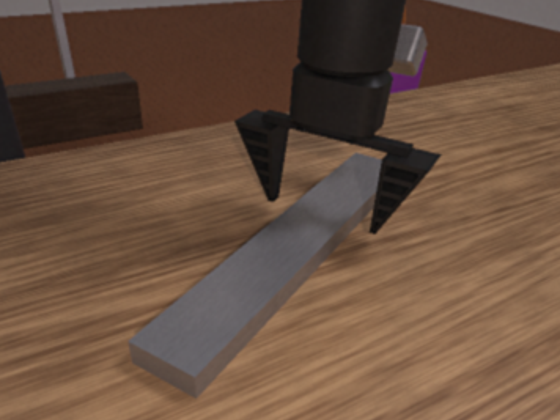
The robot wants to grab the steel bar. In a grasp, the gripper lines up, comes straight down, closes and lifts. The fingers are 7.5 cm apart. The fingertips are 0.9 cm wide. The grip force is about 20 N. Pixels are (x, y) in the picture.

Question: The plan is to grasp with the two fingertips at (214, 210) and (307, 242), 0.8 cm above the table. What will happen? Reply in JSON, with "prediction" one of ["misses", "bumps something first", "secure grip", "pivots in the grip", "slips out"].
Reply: {"prediction": "bumps something first"}
